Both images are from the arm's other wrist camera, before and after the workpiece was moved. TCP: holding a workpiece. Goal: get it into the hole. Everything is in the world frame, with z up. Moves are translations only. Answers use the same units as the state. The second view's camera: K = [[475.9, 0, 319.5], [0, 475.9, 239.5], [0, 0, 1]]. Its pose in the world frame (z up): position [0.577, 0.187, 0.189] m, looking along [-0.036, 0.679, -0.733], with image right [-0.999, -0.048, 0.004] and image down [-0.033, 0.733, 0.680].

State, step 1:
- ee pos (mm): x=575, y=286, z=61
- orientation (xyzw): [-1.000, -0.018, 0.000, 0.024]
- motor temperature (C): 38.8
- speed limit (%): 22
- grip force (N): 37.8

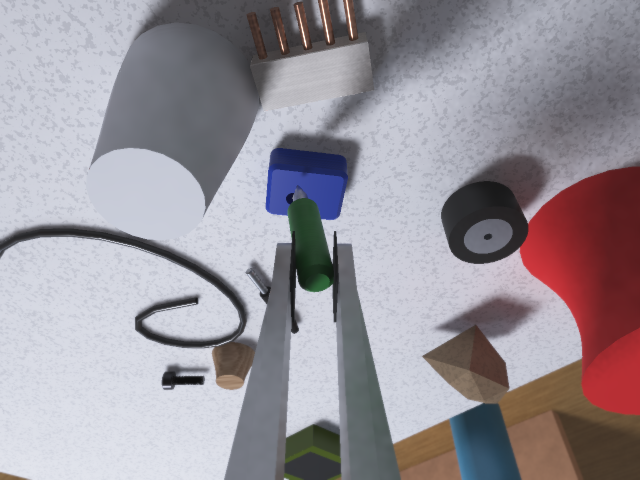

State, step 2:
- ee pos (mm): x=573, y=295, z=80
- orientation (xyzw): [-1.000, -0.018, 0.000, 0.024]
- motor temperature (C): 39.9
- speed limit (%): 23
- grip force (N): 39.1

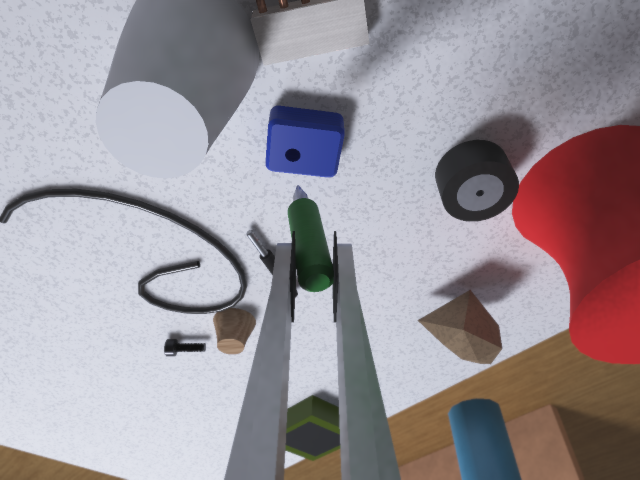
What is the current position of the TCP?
x=573, y=295, z=80
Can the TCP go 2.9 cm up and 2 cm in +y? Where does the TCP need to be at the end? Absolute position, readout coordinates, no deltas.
x=573, y=315, z=109
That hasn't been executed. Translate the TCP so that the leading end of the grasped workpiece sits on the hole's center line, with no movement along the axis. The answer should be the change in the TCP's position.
x=3, y=0, z=0
